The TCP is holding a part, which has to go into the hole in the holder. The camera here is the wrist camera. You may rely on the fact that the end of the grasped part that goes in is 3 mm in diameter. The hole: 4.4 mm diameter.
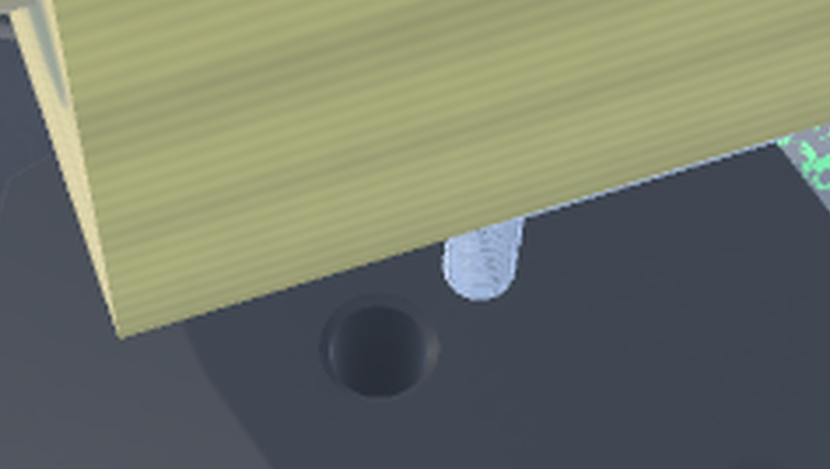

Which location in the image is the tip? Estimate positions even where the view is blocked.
(479, 268)

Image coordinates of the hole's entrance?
(379, 347)

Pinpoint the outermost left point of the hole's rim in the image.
(329, 343)

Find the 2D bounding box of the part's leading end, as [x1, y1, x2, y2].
[442, 235, 515, 302]

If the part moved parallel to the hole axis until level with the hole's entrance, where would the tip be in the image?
(469, 344)

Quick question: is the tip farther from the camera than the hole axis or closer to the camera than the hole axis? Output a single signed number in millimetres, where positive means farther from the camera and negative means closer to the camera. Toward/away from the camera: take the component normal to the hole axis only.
0.5

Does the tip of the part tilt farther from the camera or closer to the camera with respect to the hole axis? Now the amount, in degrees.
0.0 deg

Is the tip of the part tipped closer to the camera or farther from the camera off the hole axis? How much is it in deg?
0.0 deg

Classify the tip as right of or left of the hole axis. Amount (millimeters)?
4.0 mm right

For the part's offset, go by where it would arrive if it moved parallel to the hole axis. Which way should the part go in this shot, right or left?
It should go left.
